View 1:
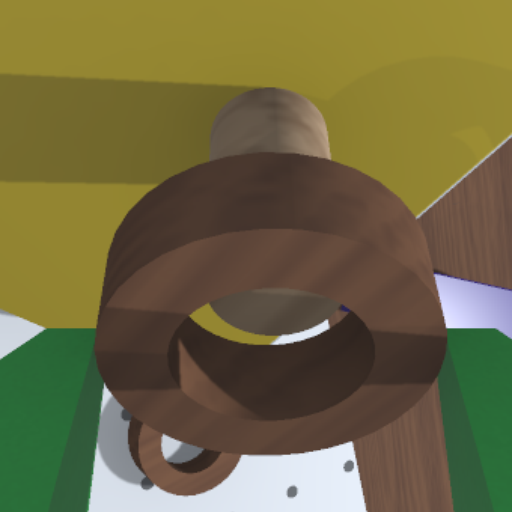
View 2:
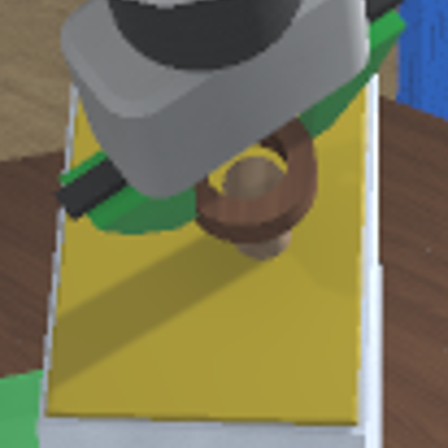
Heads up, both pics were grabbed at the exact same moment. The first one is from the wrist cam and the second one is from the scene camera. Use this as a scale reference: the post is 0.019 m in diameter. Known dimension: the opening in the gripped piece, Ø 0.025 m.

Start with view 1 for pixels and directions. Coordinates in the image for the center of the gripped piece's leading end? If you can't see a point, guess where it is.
(268, 283)
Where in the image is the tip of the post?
(276, 288)
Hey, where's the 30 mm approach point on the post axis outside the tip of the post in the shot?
(286, 486)
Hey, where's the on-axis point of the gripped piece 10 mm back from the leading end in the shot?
(270, 341)
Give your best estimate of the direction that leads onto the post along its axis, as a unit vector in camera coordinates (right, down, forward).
[-0.03, -0.75, 0.67]
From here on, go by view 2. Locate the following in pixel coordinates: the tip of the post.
(253, 183)
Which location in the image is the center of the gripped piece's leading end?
(248, 181)
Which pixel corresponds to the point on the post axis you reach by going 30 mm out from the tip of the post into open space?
(245, 135)
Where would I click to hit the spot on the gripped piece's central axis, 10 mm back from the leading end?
(245, 166)
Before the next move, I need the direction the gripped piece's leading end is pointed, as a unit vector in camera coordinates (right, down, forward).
[0.17, 0.46, 0.87]
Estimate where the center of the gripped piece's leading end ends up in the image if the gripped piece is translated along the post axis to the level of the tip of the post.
(248, 182)
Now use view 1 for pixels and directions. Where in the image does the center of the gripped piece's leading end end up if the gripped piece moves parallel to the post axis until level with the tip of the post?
(268, 282)
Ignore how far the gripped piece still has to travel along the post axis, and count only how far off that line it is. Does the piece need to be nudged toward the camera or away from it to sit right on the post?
Away from it
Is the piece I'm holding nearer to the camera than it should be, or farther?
It's nearer than it should be.
